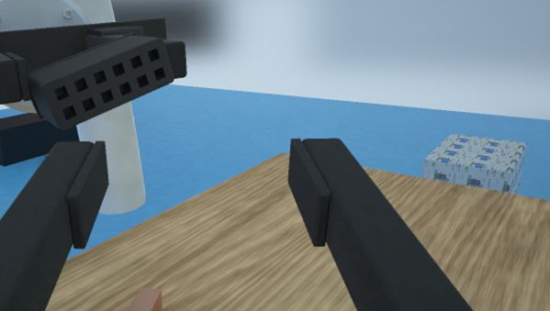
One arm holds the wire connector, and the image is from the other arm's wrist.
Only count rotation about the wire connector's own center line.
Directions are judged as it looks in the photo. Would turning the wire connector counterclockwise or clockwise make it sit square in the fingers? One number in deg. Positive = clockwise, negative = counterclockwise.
+14
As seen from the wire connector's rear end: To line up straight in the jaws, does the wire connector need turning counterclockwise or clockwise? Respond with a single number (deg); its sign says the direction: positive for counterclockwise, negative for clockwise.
+14
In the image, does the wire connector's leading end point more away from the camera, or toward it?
Toward
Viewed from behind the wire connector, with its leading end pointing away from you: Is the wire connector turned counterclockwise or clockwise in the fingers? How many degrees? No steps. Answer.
Clockwise, 14 deg
